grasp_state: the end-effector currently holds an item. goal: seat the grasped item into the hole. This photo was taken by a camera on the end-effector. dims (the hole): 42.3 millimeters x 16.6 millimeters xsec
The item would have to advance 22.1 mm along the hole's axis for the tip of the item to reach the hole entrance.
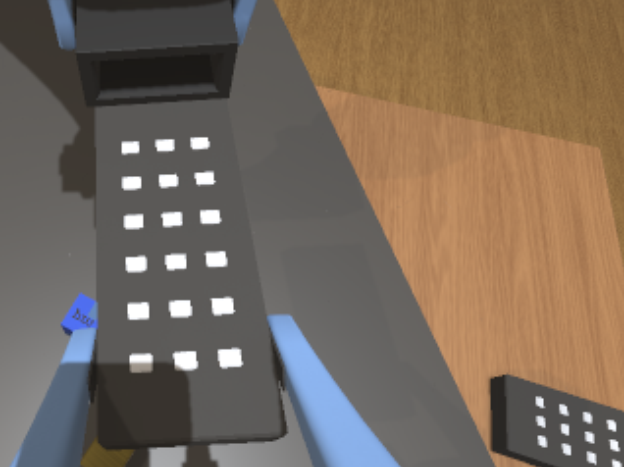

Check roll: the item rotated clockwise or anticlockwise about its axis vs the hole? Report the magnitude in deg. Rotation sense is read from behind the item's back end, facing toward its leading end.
0 degrees

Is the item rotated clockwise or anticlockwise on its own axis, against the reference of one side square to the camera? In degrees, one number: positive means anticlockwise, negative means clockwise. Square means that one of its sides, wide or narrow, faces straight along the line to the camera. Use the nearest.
-3

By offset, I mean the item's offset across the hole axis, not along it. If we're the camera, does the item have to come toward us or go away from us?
away from us

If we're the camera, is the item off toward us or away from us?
toward us

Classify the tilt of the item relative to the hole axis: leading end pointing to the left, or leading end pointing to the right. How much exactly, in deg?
0 degrees

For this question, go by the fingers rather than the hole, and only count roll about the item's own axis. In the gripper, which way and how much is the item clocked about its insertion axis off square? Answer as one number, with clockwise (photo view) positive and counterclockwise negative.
3°
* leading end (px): [160, 116]
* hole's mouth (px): [157, 77]
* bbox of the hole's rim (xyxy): [94, 56, 219, 96]
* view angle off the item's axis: 51 degrees
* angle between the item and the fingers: 41 degrees
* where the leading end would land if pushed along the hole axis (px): [156, 65]
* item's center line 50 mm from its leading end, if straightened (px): [173, 262]
